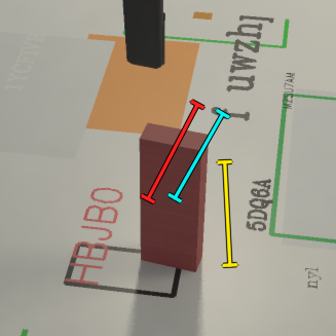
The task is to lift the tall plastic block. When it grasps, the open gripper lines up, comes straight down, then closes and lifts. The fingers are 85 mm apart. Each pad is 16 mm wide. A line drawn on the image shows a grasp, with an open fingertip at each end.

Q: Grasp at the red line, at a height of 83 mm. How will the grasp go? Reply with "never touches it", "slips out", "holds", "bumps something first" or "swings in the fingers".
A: holds
